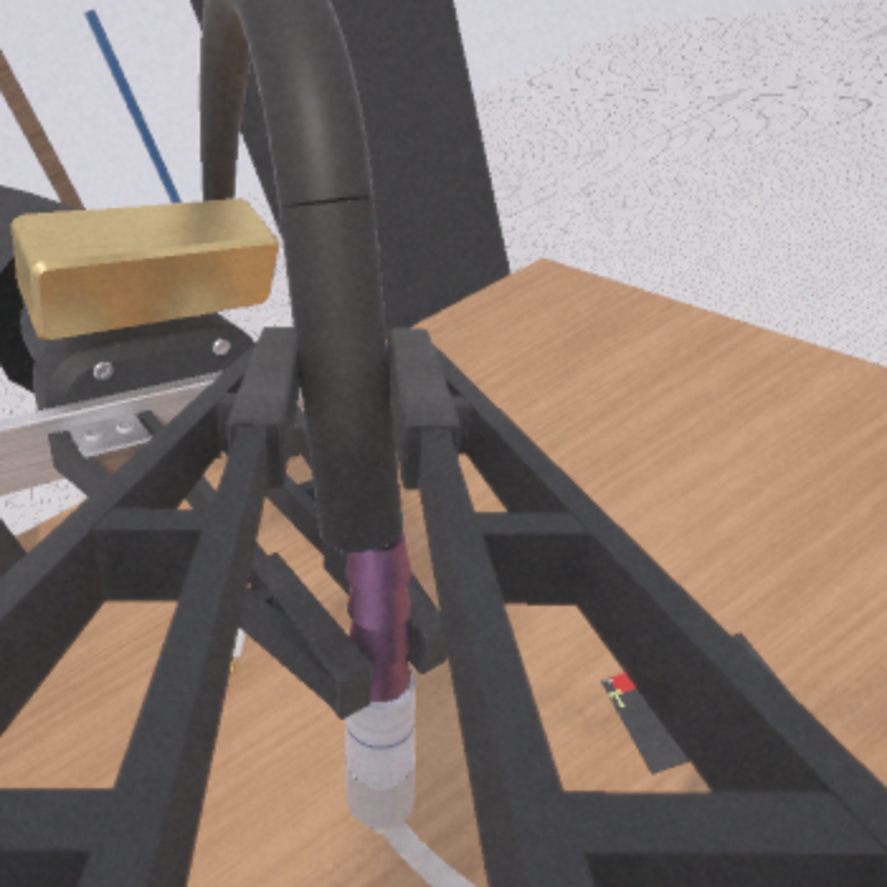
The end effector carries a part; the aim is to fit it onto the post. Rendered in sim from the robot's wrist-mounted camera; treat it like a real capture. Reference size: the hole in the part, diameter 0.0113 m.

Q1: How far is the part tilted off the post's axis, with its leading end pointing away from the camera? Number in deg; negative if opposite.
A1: -4
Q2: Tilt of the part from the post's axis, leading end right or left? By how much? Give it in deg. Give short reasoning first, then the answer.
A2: Leading end at x=361, y=530
50 mm back along its center line: x=327, y=214
If it were straight, that would be at x=355, y=215
The difference has a component of 29.6 px left
At about 7.21 px/mm, that's 29.6 / 7.21 = 4.1 mm
Its tail end leans asin(4.1 / 50) = 5° that way, so its leading end points right
So: right, 5°
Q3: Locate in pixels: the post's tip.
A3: x=378, y=535
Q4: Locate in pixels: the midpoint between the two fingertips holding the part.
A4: x=344, y=354
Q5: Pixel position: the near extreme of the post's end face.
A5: x=378, y=551
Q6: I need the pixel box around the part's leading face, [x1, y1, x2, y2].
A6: [319, 510, 403, 553]
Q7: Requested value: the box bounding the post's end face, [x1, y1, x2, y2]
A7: [352, 520, 404, 551]
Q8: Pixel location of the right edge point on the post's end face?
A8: x=404, y=535
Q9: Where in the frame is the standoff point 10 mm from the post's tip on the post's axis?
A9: x=377, y=480
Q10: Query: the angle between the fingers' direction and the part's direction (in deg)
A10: 97°
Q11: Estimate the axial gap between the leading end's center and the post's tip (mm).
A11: 0.9 mm
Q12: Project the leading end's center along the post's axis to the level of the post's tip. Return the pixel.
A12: x=361, y=535
